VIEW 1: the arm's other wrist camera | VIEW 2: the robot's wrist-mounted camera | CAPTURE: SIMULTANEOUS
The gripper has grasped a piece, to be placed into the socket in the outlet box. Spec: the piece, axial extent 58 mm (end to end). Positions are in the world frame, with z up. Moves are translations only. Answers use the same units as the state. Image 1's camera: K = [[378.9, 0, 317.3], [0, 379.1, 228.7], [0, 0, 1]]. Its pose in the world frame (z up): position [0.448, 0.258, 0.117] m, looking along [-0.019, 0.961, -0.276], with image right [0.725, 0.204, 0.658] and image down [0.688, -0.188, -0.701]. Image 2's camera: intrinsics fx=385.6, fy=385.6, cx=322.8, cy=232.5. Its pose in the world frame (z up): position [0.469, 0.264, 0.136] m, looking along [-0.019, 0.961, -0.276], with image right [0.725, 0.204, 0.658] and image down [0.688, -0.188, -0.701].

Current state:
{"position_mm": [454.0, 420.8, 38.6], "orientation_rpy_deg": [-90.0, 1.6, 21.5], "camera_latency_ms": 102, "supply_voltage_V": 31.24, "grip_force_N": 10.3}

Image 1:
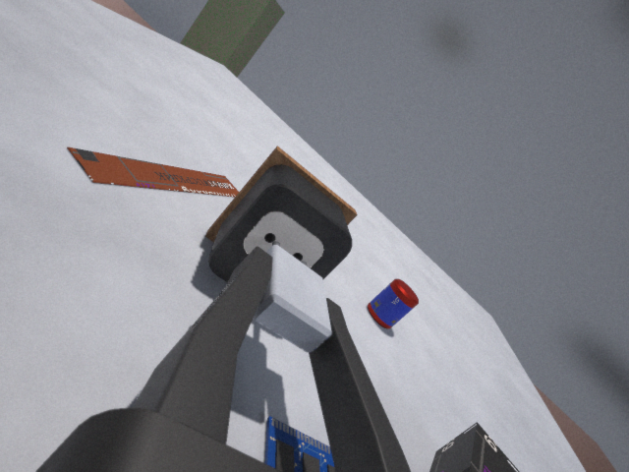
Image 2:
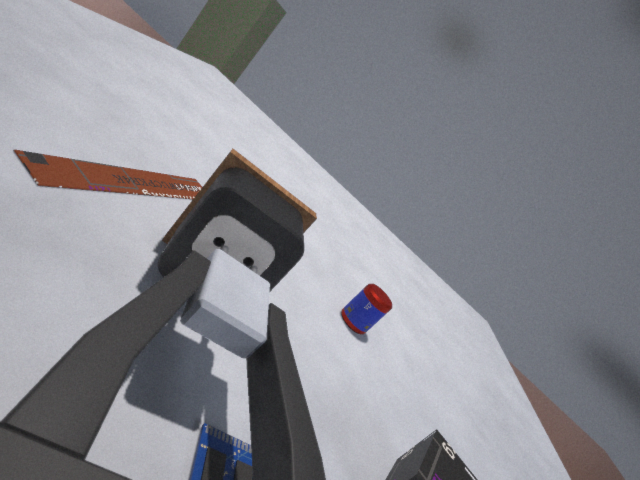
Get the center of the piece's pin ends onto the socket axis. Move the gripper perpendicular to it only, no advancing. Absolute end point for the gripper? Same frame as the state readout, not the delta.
[450.4, 419.4, 38.5]
